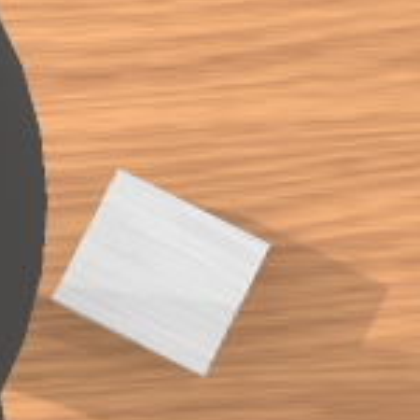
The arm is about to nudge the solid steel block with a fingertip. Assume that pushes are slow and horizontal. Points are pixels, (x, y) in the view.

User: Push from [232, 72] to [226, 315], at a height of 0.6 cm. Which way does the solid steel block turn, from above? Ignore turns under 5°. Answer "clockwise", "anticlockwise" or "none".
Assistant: clockwise
